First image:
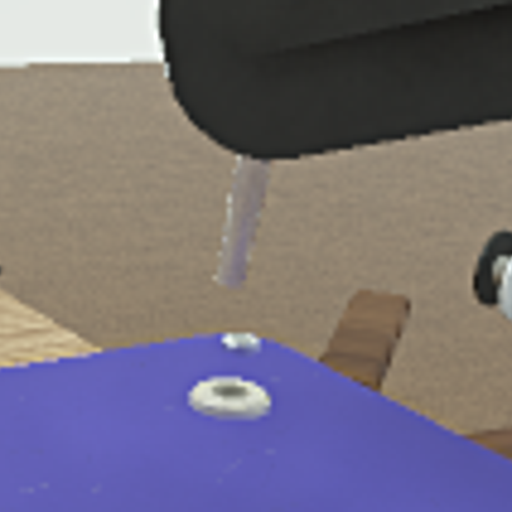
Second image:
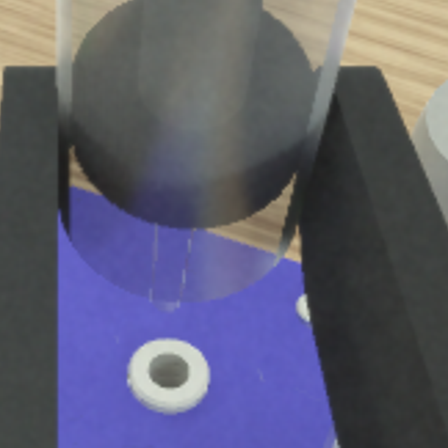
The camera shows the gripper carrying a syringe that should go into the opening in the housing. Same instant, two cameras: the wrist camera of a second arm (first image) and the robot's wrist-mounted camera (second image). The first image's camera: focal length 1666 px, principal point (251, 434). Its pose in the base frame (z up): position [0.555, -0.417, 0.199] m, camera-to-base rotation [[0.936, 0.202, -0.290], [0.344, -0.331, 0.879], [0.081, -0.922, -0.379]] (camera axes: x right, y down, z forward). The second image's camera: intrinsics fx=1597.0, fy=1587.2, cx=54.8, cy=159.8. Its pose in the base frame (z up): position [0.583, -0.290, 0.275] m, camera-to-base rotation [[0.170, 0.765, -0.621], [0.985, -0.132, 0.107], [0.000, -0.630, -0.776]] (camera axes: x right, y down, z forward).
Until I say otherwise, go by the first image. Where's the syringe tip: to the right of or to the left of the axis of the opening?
Left
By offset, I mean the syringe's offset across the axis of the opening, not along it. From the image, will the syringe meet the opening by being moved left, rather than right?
No
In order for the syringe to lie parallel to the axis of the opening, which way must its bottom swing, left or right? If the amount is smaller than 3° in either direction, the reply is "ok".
Right
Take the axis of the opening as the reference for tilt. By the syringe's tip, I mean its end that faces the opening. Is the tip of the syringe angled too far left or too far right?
Too far left
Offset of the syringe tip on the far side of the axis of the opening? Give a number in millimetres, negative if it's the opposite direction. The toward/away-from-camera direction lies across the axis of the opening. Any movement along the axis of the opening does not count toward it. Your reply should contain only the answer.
-0.5
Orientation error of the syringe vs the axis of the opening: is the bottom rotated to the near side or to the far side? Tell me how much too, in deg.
Far side, 4°
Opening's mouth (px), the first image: (231, 391)
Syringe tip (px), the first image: (229, 281)
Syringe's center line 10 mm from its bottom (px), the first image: (249, 187)
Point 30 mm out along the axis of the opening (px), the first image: (254, 102)
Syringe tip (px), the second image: (165, 298)
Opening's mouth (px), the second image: (169, 370)
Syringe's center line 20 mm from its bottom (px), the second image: (179, 193)
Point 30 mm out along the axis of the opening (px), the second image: (188, 187)
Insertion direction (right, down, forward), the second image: [0.00, 0.63, 0.78]
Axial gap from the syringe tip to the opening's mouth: 11.9 mm
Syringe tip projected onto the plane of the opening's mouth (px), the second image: (159, 365)
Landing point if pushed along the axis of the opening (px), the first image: (221, 392)
